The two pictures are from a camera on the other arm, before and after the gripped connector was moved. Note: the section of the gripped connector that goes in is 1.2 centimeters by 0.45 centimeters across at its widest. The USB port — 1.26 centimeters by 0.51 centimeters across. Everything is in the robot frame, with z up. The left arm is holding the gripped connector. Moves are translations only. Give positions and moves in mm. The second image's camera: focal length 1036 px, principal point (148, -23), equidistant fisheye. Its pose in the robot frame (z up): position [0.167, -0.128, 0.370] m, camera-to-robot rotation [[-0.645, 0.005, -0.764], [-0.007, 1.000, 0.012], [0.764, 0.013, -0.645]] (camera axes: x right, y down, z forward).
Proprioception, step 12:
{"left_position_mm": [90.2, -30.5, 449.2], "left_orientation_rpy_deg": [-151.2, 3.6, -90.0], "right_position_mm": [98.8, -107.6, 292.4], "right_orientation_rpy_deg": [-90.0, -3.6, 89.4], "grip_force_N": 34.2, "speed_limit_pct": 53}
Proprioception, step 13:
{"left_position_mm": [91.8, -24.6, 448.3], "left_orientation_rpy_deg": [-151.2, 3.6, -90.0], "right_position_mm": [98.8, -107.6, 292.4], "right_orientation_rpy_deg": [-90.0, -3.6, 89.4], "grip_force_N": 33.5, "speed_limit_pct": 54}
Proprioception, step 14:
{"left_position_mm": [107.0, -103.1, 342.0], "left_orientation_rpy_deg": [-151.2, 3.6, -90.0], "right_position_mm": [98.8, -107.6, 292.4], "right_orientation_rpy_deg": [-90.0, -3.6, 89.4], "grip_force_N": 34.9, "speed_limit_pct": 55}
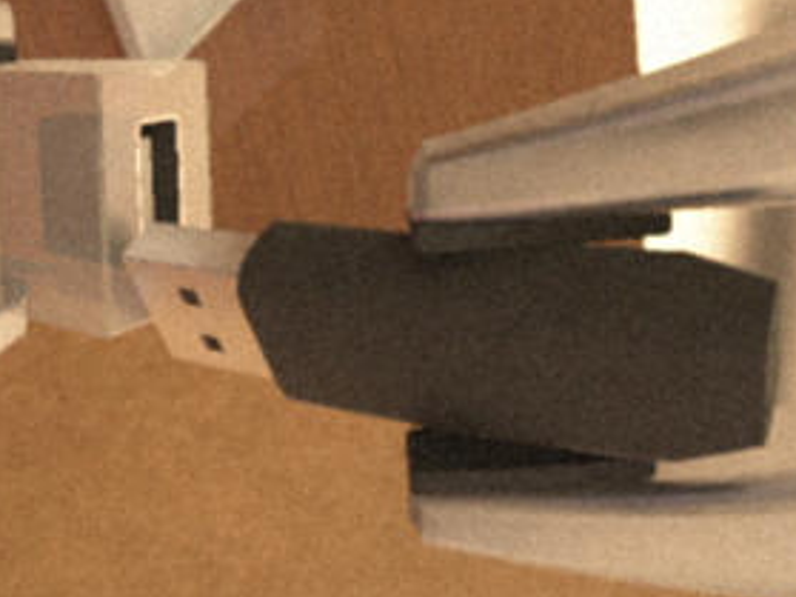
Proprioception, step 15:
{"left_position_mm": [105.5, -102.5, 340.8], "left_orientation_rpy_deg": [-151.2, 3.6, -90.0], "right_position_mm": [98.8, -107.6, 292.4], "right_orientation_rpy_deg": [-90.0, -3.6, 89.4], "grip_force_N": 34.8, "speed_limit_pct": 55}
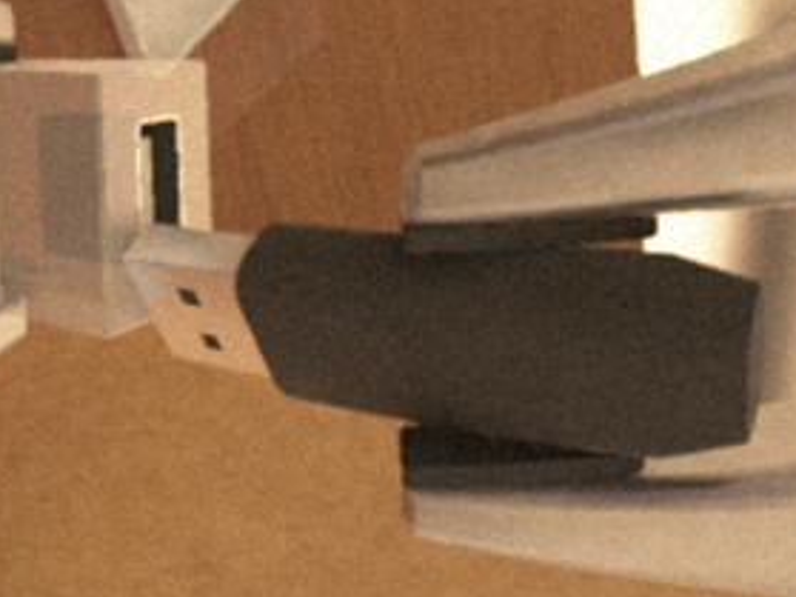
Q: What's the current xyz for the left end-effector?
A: [105.5, -102.5, 340.8]
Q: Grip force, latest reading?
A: 34.8 N
